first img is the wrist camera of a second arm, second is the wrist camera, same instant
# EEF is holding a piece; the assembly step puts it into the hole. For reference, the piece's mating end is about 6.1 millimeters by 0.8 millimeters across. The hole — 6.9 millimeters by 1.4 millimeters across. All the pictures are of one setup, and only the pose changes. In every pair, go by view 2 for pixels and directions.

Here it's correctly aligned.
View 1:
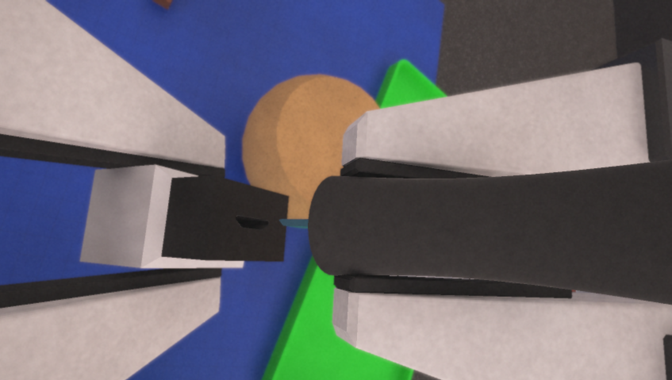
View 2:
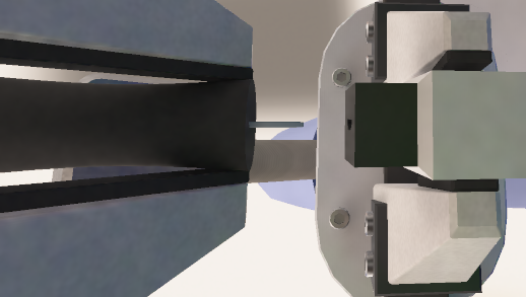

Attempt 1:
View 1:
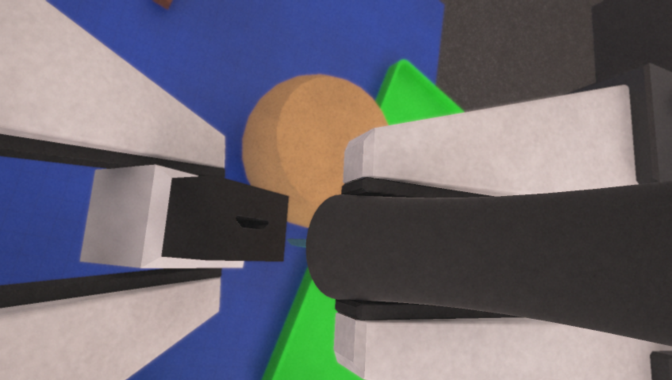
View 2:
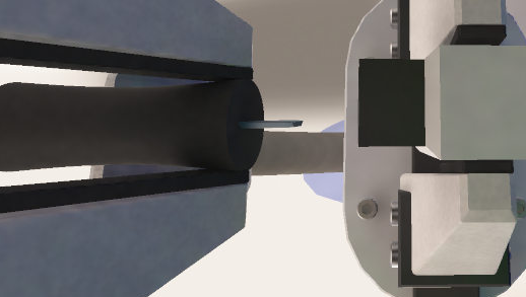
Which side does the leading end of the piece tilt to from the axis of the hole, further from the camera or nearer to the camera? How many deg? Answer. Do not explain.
Nearer, 10°
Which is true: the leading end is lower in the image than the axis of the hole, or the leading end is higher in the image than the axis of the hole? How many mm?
Lower, 2.5 mm
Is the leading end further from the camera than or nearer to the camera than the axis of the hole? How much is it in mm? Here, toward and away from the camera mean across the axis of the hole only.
Nearer, 0.2 mm
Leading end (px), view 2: (297, 124)

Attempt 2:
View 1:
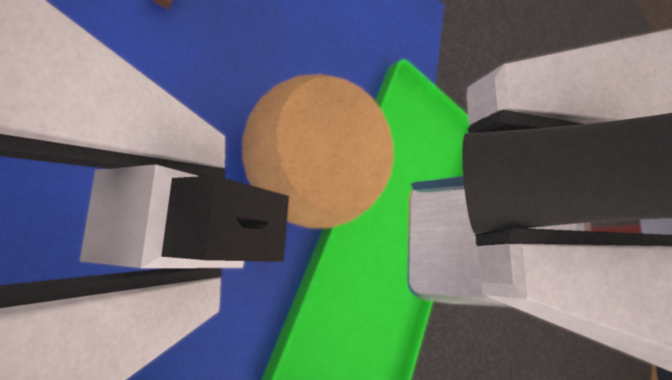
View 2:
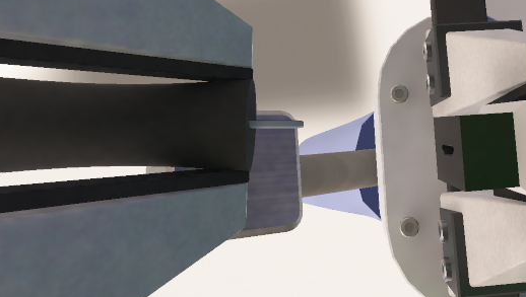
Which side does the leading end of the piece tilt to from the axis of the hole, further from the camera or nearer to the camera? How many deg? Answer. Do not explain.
Further, 1°
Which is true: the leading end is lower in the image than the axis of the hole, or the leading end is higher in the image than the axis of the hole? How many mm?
Higher, 5.1 mm
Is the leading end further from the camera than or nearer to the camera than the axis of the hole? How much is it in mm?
Nearer, 5.9 mm
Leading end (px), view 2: (303, 124)
